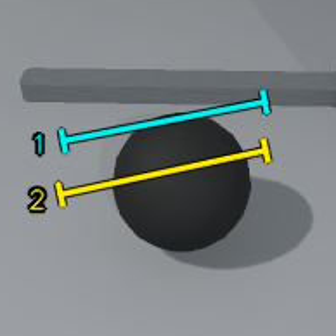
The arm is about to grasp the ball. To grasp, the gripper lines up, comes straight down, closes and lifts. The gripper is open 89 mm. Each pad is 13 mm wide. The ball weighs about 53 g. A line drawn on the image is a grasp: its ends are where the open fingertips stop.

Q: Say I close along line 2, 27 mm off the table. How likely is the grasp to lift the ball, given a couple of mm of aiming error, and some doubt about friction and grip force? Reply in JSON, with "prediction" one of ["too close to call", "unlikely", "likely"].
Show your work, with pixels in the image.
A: Open fingertips: (60, 194) and (265, 150)
Way in: clear.
The fingers overlap it by 28 mm from their tips.
Width at the pads: 55 mm
Once gripped, the pads press on it head-on.
Weight: about 53 g
Center of mass: (181, 182), 10 mm horizontally from the middle of where it's gripped
The pads can hold that.
Answer: {"prediction": "likely"}
